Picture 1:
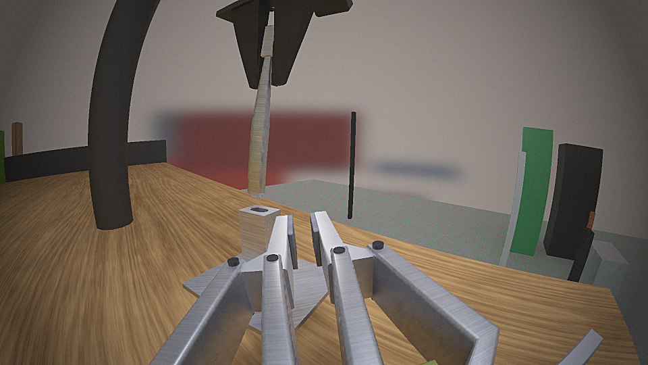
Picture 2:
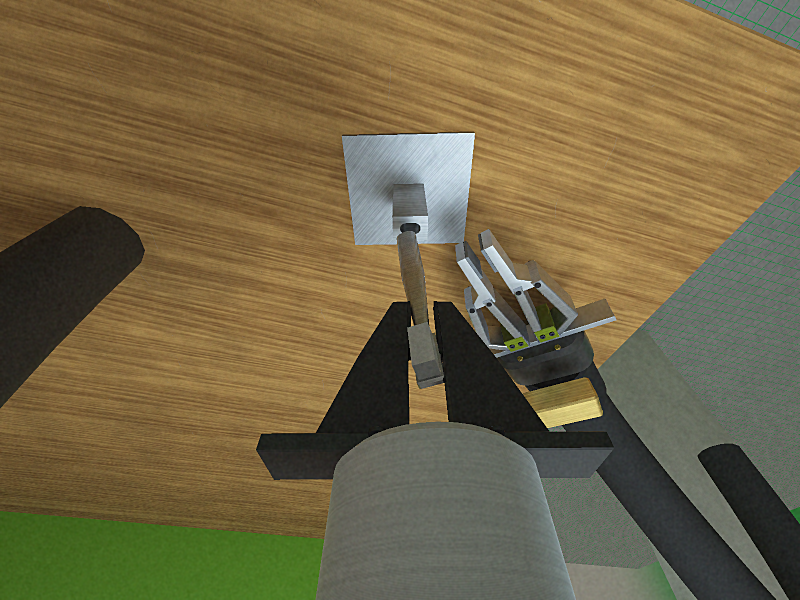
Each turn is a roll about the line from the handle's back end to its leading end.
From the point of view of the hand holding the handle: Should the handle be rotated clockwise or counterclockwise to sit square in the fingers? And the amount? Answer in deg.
18° clockwise
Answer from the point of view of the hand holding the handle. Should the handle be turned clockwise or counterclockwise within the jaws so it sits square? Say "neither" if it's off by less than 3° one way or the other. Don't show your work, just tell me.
clockwise
